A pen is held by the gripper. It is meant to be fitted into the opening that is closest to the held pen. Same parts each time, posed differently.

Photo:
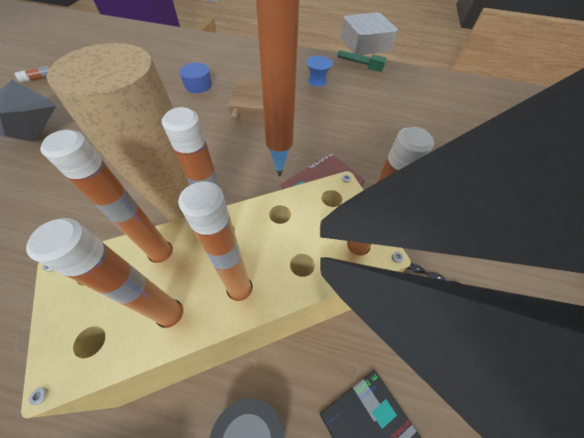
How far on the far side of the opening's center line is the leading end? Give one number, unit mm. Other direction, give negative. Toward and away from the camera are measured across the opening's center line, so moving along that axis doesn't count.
0.0
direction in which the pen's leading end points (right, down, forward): [-0.03, 0.53, 0.84]

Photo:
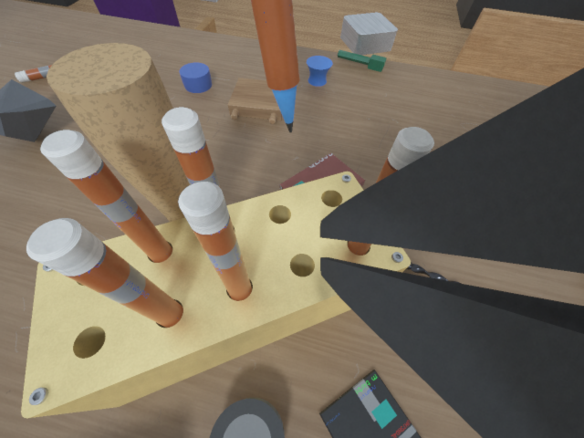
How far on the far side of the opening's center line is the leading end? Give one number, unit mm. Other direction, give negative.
2.6
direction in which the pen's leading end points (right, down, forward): [0.12, 0.58, 0.81]

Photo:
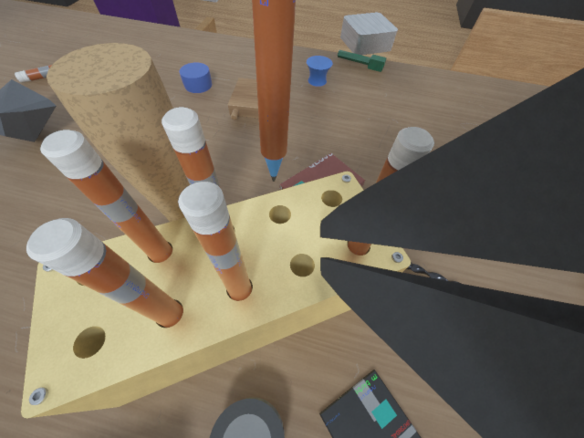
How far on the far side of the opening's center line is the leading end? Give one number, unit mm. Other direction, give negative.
1.3
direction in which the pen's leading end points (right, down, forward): [-0.06, 0.51, 0.86]
